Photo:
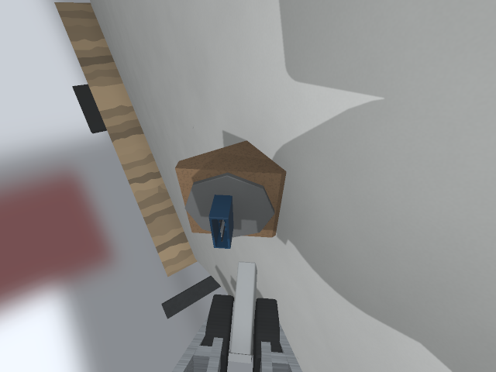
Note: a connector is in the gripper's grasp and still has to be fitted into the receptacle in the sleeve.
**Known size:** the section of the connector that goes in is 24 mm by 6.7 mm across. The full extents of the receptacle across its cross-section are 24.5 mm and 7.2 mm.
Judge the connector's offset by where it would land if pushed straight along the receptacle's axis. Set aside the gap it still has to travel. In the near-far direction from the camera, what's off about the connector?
It's too near the camera.

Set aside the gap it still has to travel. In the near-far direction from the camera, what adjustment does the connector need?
Move it farther from the camera.

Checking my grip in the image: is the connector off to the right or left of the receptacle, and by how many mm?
Right, 15.3 mm

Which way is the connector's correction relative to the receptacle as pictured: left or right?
Left

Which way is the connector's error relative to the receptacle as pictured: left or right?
Right

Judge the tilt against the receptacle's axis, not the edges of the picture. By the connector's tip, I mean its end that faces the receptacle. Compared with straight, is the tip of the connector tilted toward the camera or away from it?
The tip is tilted 21.1° toward the camera.

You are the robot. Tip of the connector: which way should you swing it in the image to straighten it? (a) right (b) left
a

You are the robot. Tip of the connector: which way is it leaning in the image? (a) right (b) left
b
